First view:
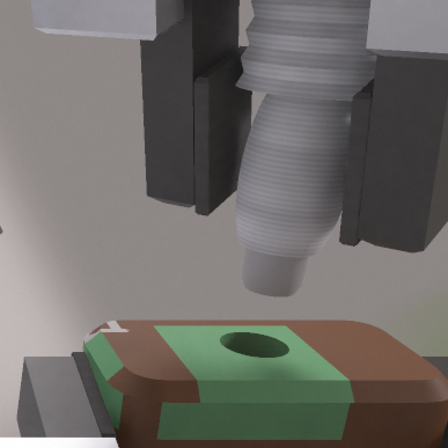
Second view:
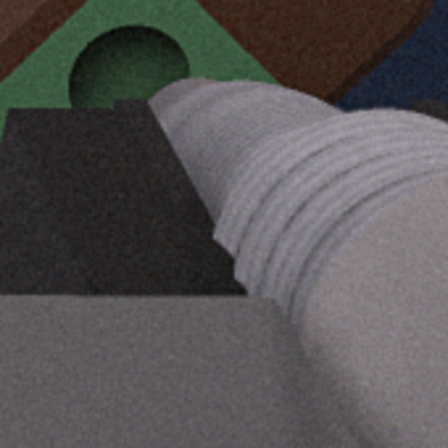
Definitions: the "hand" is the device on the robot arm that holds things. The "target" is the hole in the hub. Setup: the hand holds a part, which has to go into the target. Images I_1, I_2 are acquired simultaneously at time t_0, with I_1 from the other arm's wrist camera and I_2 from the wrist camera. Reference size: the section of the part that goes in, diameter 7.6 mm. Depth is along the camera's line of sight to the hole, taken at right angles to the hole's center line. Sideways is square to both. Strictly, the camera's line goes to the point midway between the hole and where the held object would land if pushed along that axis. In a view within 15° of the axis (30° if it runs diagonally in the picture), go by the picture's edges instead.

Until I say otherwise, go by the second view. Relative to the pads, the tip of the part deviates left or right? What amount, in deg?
1 deg left

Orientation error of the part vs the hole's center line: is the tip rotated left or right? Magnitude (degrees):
1 deg left

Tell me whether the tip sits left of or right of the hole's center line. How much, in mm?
0.8 mm right

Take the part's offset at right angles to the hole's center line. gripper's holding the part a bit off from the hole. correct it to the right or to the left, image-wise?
to the left

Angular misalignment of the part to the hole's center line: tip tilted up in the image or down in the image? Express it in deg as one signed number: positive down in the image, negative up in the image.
+1

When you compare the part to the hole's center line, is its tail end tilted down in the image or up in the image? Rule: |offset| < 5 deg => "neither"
neither
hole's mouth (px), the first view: (254, 344)
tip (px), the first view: (269, 288)
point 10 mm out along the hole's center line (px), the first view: (267, 273)
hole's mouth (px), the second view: (129, 83)
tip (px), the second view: (183, 126)
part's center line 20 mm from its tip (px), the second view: (322, 228)
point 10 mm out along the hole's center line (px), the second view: (182, 128)
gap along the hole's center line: 8.2 mm
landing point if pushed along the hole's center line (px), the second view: (139, 89)
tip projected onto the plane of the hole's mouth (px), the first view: (258, 347)

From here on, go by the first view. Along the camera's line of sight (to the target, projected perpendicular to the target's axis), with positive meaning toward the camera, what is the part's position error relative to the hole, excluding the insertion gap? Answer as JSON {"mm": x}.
{"mm": 0.7}

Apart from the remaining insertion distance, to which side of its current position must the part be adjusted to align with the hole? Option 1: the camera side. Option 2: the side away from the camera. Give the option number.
2
